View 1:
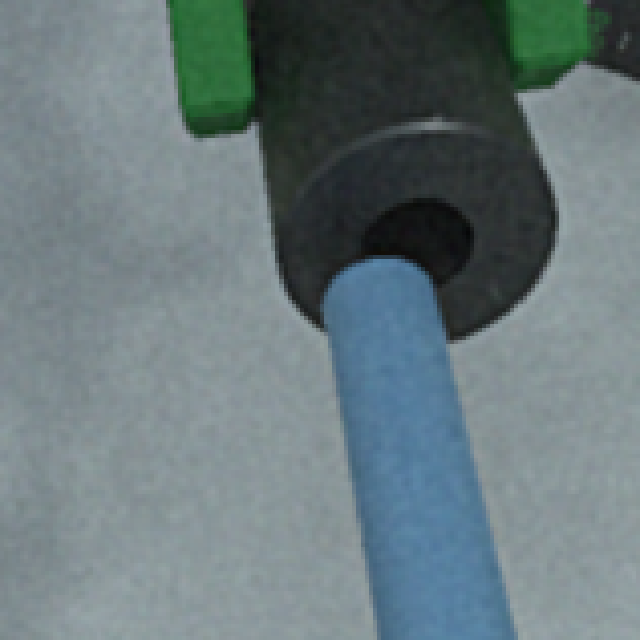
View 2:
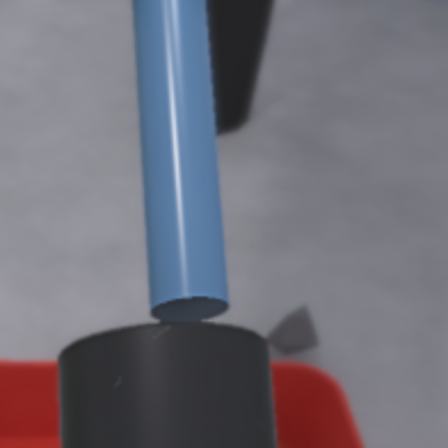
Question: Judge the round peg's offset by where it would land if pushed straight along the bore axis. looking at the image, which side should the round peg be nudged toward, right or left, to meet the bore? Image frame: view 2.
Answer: left
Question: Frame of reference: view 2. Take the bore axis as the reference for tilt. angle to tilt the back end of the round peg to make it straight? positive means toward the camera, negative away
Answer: +2°
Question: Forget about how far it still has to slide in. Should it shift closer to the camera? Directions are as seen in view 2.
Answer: Yes
